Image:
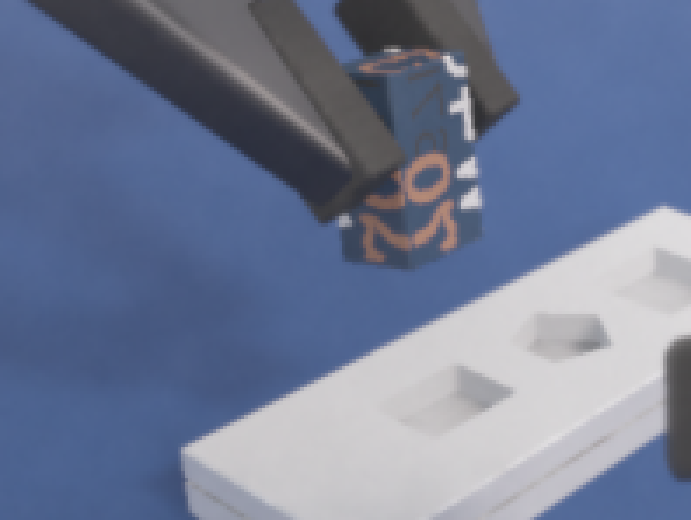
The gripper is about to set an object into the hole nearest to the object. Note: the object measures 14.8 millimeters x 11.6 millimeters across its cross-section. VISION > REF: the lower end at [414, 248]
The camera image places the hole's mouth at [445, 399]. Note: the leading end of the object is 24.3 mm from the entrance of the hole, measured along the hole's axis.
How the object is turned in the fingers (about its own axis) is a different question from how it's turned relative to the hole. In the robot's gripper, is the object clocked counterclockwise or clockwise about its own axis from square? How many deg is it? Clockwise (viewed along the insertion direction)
0°
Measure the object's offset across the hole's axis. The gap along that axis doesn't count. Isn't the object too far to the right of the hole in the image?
No
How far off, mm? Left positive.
2.7 mm
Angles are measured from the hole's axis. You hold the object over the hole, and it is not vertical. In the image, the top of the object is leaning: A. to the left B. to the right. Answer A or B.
A
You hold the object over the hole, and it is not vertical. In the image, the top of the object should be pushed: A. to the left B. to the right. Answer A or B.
B
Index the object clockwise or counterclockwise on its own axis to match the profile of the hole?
Clockwise
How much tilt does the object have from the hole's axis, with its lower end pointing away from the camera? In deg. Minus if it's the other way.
-9
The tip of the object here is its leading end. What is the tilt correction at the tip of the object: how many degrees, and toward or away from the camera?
9° away from the camera
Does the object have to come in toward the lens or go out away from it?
out
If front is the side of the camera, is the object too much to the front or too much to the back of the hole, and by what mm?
Too much to the front, 2.5 mm.
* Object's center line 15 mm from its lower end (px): [400, 134]
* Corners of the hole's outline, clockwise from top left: [371, 407], [455, 362], [518, 391], [434, 440]
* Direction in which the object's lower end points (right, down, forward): [0.07, 0.95, 0.30]
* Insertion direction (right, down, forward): [0.00, 0.90, 0.43]
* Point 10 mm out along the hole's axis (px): [441, 335]
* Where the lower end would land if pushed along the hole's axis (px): [426, 410]
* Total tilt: 9°
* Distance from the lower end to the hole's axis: 3.7 mm
